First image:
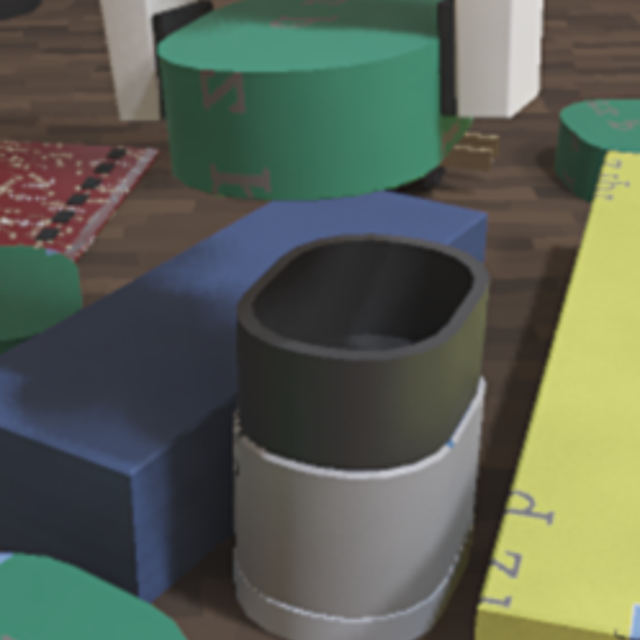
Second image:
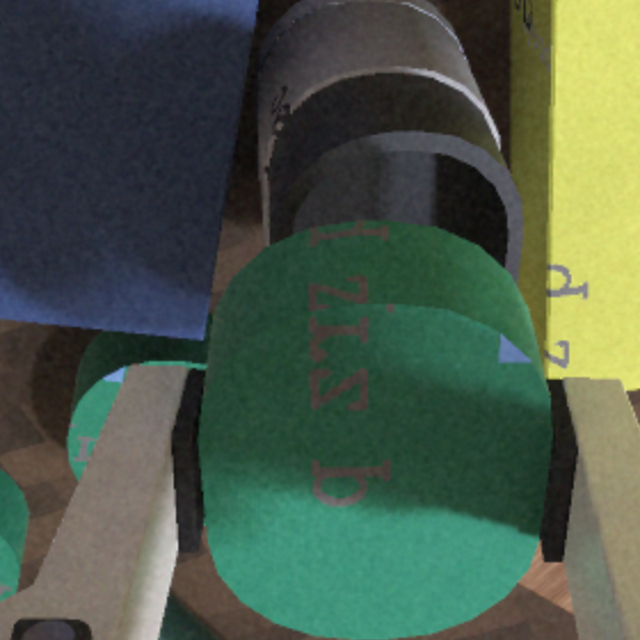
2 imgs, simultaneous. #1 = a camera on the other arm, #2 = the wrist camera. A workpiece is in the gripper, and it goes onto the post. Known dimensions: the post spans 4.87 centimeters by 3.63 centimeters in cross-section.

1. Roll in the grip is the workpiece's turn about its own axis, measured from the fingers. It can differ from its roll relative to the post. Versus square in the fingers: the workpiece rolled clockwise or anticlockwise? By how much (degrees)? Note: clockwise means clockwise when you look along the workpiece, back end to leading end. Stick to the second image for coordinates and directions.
Anticlockwise, 1 degree

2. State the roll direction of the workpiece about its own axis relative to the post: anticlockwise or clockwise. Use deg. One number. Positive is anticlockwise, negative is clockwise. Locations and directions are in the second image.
1

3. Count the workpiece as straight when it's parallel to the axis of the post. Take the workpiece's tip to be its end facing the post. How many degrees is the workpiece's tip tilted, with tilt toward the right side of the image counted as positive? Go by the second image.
4°

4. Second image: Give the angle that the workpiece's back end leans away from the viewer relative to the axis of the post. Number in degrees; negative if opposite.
-1

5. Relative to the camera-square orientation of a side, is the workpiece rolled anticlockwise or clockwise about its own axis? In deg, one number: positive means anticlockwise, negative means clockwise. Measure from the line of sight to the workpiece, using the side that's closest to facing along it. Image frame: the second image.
-3

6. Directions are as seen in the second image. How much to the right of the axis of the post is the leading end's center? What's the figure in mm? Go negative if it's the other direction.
-7.1

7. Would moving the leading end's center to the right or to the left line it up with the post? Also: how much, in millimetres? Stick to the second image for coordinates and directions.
Right, 7.1 mm
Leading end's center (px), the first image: (324, 141)
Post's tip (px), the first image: (365, 290)
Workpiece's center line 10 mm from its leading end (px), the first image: (321, 77)
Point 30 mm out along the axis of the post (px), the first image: (371, 111)
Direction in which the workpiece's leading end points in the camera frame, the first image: [0.09, 0.87, 0.49]
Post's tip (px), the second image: (398, 281)
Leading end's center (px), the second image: (370, 396)
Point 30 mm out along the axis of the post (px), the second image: (428, 407)
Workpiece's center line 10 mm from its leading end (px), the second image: (373, 446)
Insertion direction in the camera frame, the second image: [-0.11, -0.58, 0.81]
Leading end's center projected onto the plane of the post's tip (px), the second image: (352, 293)
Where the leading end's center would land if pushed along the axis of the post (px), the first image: (322, 288)

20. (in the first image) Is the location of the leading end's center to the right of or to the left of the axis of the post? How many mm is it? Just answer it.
Left, 7.1 mm

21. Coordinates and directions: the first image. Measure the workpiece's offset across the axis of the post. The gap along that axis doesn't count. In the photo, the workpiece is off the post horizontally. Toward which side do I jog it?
The right side
